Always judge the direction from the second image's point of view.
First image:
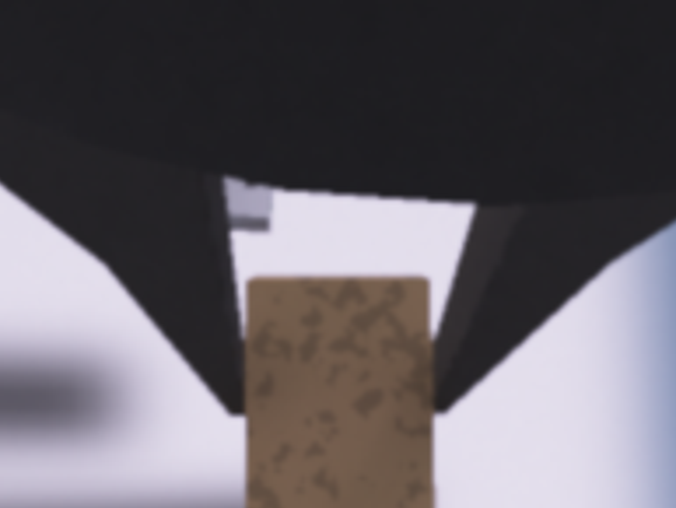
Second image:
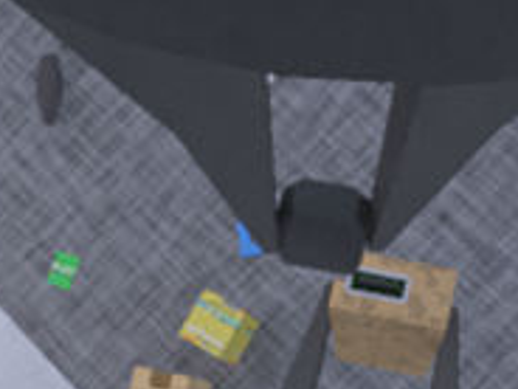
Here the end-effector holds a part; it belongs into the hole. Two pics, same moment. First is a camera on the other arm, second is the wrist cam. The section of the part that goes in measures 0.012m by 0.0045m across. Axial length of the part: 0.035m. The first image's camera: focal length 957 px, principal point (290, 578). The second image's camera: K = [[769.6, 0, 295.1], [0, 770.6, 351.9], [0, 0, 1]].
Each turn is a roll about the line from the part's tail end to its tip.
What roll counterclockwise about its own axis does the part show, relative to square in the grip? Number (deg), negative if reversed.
-12

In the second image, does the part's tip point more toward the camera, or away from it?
Away

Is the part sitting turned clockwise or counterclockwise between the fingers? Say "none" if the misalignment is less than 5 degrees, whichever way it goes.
Clockwise
